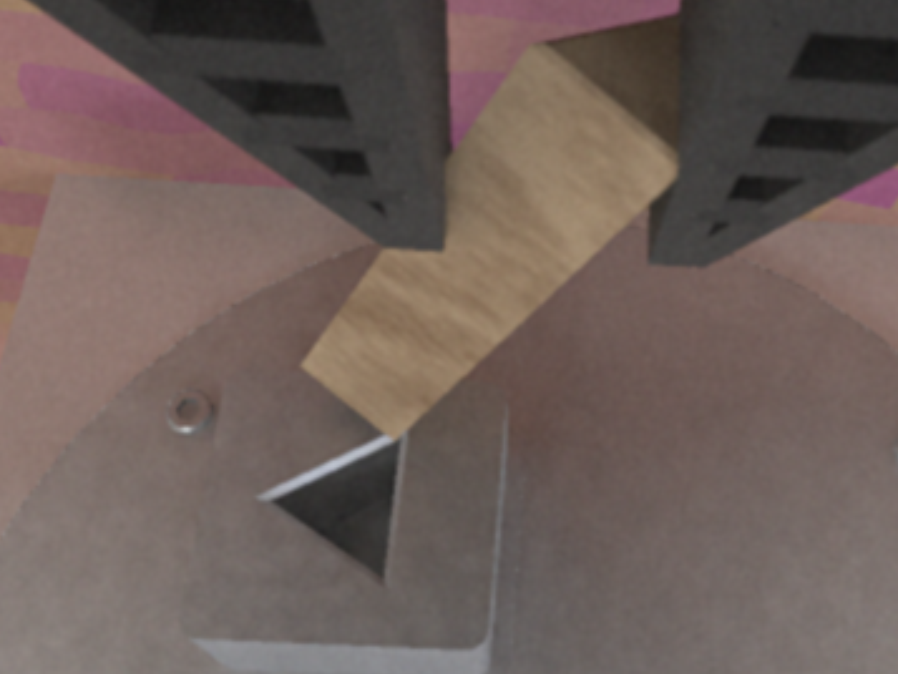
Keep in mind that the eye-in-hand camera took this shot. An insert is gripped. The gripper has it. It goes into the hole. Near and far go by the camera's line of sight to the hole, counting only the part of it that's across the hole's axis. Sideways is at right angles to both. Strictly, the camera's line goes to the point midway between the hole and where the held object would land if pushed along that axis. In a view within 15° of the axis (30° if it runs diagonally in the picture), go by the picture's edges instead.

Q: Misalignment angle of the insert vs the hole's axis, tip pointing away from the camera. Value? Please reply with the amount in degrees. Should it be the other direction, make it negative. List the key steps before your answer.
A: Tip at (367, 379)
50 mm back along its center line: (586, 128)
If it were straight, that would be at (283, 75)
The difference has a component of 111.3 px nearer to the camera
At about 14.67 px/mm, that's 111.3 / 14.67 = 7.6 mm
Its back end leans asin(7.6 / 50) = 9° that way, so its tip points further from the camera
=> 9
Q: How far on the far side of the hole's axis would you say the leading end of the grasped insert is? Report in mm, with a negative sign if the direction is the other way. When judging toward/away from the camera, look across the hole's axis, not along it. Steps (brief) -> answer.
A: Tip at (367, 379), hole at (351, 502)
Gap along the axis ≈ 2.9 mm
Pushed straight in, it lands at (370, 389)
Its miss has a component of 98.9 px further from the camera
Scale that way ≈ 10.52 px/mm
Offset = 98.9 / 10.52 = 9.4 mm
=> 9.4
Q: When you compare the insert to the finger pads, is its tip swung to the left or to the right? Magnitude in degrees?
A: 20° left
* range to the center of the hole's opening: 11.8 cm
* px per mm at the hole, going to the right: 11.7
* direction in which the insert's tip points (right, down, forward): [-0.43, 0.45, 0.79]
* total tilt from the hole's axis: 20°
